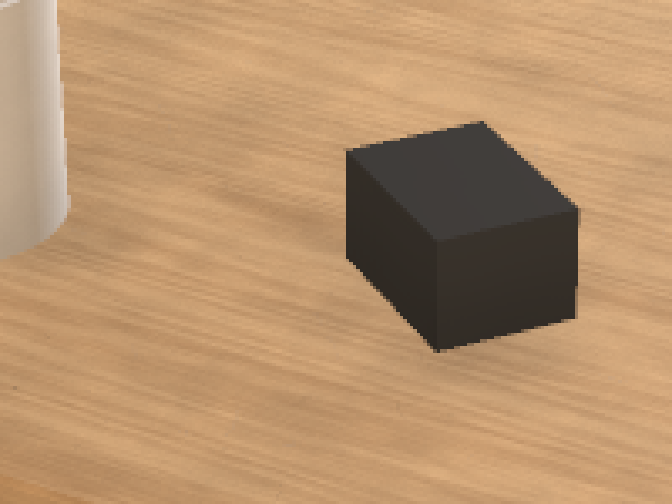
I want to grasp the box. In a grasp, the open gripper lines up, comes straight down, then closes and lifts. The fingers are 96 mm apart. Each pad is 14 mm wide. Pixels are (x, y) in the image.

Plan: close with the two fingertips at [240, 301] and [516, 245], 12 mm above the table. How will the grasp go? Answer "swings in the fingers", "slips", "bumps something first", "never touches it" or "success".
bumps something first
